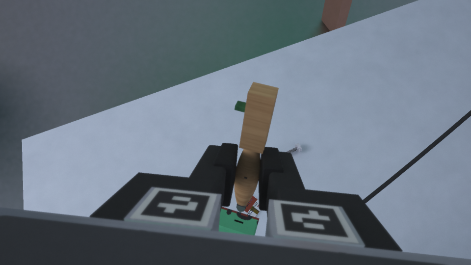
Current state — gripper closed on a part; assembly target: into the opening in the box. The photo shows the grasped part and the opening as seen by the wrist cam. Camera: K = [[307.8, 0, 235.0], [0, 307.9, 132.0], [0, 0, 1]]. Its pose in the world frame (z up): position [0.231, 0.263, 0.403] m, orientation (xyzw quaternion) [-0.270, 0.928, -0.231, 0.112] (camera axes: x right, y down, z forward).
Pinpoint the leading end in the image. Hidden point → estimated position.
(240, 211)
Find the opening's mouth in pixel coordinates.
(238, 221)
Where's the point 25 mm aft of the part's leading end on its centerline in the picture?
(247, 175)
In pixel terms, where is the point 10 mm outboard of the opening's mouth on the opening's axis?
(241, 208)
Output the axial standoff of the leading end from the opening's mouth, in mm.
9.8
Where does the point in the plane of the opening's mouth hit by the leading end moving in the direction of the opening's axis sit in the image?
(237, 223)
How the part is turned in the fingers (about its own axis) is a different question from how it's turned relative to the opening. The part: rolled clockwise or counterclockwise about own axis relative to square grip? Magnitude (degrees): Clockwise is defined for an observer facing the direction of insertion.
Hard to tell from this view: somewhere between 23.0 degrees clockwise and 11.0 degrees counterclockwise. A closer look or another angle would help.
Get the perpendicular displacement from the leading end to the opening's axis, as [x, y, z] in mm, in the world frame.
[0.1, -1.3, -0.6]
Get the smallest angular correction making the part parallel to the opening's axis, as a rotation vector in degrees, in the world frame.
[1, 0, 0]
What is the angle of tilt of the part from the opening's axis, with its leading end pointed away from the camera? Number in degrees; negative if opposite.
1.3
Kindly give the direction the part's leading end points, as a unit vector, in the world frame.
[-0.05, 0.42, -0.90]
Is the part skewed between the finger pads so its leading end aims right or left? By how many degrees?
4.1 degrees left
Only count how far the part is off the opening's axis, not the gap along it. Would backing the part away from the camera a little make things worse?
No
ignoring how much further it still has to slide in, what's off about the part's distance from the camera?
it's too close
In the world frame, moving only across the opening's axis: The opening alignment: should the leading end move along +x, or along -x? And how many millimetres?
0.1 mm +x
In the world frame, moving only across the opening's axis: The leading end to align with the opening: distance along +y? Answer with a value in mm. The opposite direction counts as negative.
-1.3
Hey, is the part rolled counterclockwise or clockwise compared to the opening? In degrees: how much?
Unclear from this view: probably between 4.0 degrees clockwise and 31.0 degrees counterclockwise. I'd look again from closer, or from another side.
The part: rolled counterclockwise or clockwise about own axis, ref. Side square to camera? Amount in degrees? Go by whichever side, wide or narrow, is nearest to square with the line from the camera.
Unclear from this view: probably between 25.0 degrees clockwise and 10.0 degrees counterclockwise. I'd look again from closer, or from another side.
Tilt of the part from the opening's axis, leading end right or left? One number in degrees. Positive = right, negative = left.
0.5
